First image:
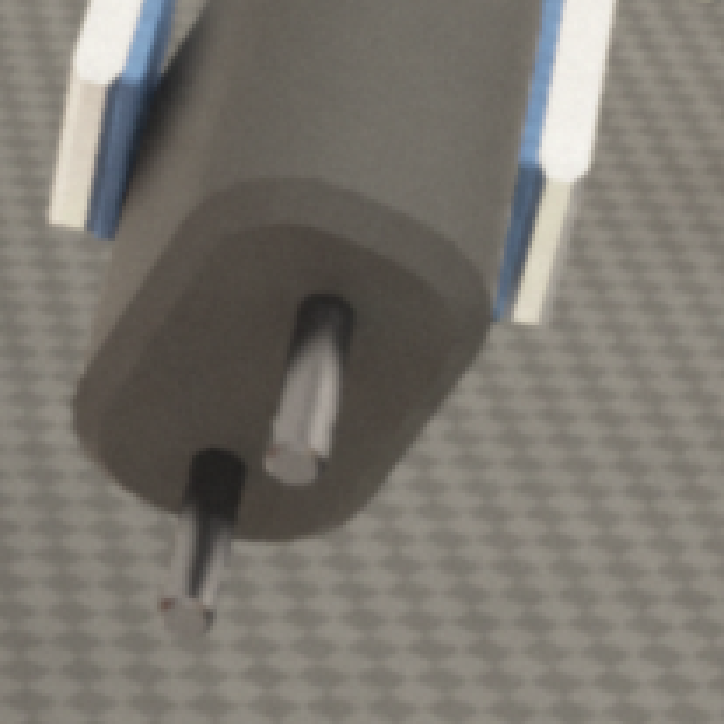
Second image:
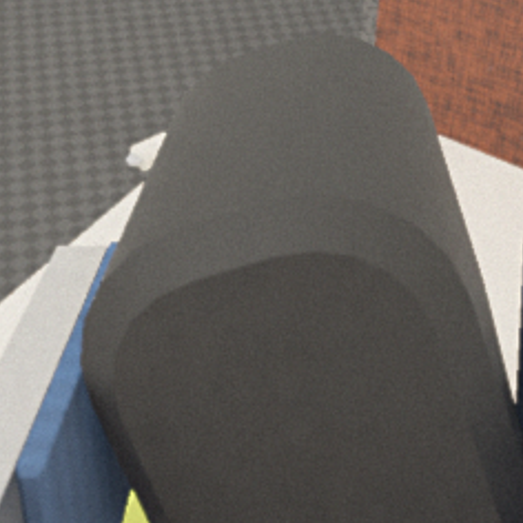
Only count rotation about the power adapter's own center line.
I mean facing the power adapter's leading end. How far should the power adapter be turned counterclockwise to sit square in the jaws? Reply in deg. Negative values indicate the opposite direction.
17

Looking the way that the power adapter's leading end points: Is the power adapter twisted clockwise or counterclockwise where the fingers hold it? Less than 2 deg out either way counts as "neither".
Counterclockwise

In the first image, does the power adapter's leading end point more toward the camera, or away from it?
Toward

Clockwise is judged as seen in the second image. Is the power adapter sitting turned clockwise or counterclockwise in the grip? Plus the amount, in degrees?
17 deg counterclockwise

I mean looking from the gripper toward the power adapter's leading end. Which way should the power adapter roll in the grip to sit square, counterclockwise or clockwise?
Clockwise
